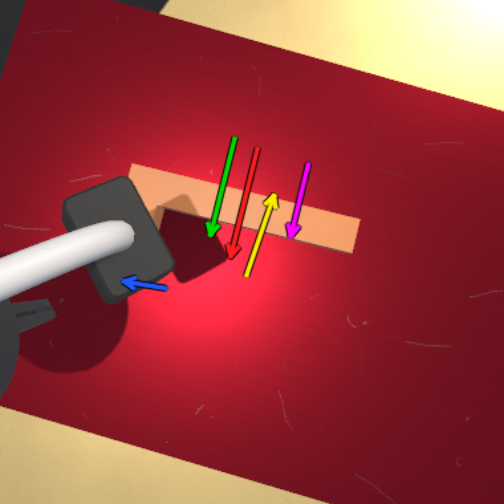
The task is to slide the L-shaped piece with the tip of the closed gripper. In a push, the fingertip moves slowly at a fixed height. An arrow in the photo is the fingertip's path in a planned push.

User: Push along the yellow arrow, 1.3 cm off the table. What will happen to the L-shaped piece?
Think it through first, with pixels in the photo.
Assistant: The push goes from (246, 275) to (274, 195).
In the photo, it goes mostly up.
The center of mass is at (214, 218).
The push's line passes right of the center of mass.
Pushing up, right of the center of mass, turns it counterclockwise.
Answer: It slides, and turns counterclockwise by about 20° (seen from above).
